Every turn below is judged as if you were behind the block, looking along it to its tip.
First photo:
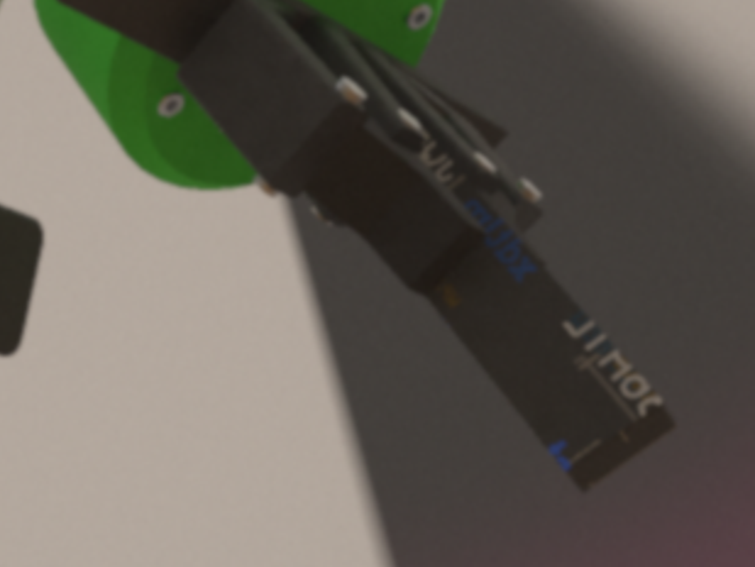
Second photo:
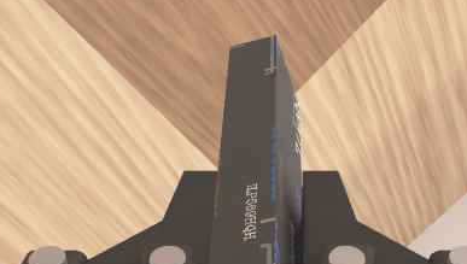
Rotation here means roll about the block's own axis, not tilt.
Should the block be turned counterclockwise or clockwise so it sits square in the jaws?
Clockwise
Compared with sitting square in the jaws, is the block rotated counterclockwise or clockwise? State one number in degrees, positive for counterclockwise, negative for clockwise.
16
